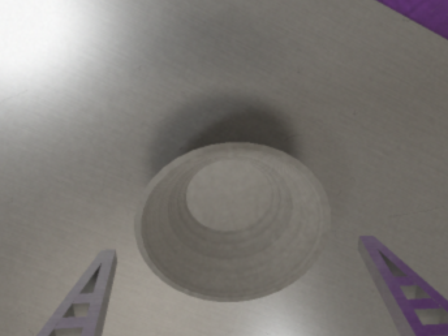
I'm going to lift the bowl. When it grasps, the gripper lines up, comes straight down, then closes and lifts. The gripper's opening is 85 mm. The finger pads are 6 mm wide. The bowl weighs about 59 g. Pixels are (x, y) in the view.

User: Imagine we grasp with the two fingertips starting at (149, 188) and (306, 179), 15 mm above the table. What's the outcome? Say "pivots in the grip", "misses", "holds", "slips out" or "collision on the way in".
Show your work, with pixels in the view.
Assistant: Way in: a finger hits the bowl at (321, 202).
Answer: collision on the way in
